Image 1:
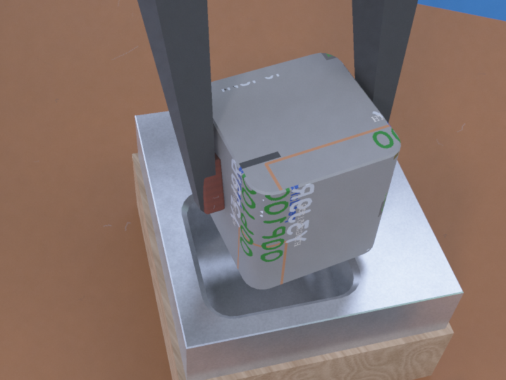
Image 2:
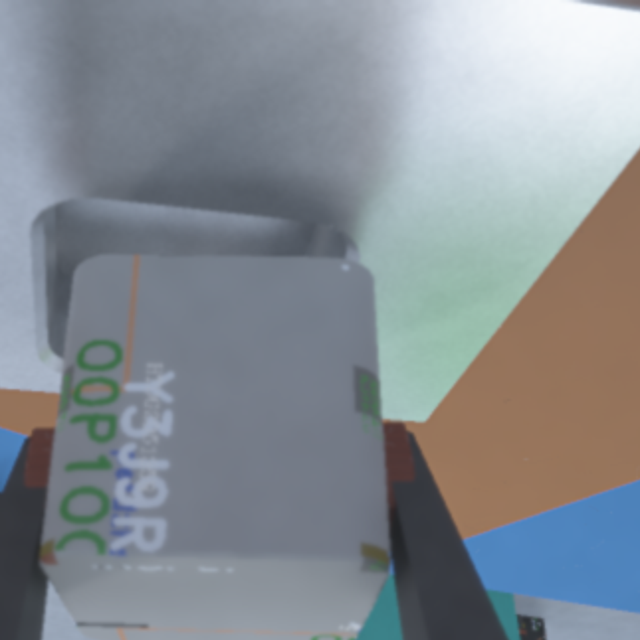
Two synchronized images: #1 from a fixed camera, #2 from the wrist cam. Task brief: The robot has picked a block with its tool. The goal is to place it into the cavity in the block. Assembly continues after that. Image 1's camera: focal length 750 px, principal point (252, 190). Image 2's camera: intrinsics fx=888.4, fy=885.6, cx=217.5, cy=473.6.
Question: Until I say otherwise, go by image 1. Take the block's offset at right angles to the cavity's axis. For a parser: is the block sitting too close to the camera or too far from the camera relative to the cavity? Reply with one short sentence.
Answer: It is too far from the camera.
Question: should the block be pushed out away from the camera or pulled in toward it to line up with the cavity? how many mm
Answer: pulled in toward the camera, 5 mm
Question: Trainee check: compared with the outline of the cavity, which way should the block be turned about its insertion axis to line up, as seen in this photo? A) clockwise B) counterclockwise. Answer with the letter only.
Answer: A
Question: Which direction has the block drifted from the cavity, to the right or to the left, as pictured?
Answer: It has drifted to the right.
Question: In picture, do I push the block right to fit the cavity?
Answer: No
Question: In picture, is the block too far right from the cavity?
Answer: Yes
